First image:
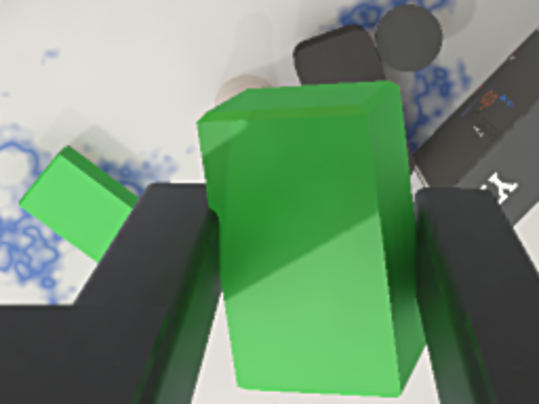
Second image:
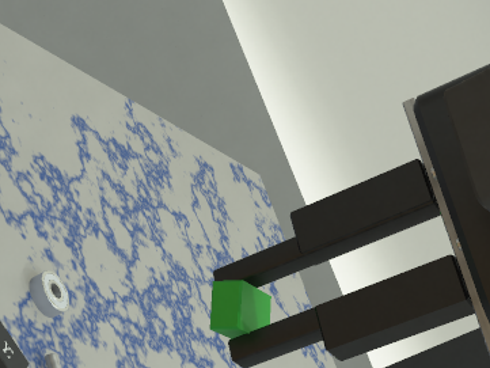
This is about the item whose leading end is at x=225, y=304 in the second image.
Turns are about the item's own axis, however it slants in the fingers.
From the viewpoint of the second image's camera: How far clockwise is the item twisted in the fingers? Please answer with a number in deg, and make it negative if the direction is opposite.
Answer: +19

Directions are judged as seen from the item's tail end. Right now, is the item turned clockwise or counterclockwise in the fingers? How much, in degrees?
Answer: counterclockwise, 19°

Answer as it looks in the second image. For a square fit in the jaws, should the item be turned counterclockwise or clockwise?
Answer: counterclockwise

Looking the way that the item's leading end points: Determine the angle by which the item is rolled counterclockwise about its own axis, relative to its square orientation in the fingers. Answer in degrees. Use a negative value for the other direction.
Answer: +19
